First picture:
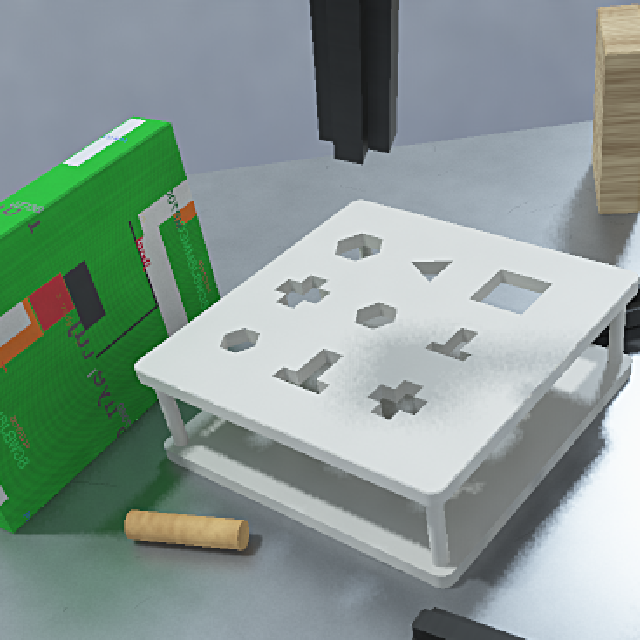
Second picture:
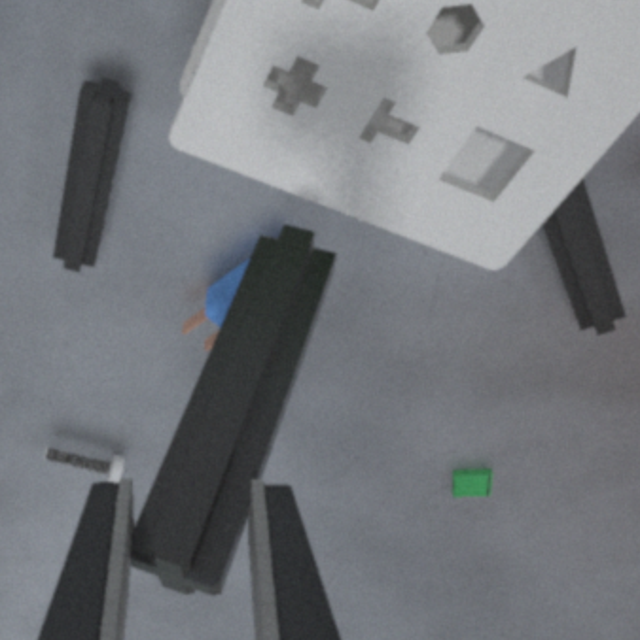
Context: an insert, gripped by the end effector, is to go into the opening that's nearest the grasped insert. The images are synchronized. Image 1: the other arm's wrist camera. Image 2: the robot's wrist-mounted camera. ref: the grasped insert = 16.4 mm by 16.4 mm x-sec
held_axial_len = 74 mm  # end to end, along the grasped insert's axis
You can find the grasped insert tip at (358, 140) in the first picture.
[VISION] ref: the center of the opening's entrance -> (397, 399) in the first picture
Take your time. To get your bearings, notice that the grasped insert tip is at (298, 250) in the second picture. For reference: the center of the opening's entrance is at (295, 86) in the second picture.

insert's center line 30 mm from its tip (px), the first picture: (355, 21)
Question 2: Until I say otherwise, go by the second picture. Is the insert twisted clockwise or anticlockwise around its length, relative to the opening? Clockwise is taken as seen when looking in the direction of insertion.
anticlockwise
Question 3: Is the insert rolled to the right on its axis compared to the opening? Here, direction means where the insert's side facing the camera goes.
no
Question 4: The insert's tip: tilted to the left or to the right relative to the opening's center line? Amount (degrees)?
right, 17°
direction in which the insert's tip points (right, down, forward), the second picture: [0.35, -0.78, 0.52]
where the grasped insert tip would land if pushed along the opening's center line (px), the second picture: (296, 84)
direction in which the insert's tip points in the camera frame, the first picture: [-0.03, 0.43, 0.90]
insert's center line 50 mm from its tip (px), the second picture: (219, 453)
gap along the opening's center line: 7.52 cm
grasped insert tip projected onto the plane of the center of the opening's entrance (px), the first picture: (395, 398)
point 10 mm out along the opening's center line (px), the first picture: (393, 371)
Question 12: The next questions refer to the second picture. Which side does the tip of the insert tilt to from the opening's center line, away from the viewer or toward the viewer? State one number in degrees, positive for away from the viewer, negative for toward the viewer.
-10
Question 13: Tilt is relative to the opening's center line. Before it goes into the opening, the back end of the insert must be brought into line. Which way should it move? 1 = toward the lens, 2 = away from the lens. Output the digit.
1
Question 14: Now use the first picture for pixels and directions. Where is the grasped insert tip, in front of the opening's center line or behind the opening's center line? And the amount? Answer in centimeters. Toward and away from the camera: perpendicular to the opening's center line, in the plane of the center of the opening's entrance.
behind, 0.06 cm
